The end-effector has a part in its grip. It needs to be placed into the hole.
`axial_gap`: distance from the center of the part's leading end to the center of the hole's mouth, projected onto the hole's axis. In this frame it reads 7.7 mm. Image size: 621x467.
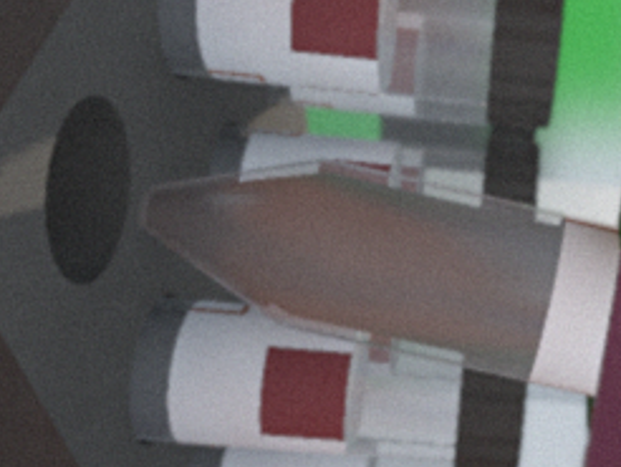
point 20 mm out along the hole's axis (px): (236, 203)
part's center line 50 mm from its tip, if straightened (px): (499, 239)
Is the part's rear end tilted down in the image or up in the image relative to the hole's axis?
down
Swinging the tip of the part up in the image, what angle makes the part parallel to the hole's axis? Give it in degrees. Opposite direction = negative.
-8
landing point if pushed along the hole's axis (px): (92, 201)
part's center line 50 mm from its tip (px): (491, 284)
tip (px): (148, 207)
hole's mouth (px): (92, 190)
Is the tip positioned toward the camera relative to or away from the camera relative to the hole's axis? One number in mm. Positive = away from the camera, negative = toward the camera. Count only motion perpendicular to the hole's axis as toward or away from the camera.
0.6
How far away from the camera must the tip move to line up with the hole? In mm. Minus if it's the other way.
-0.6
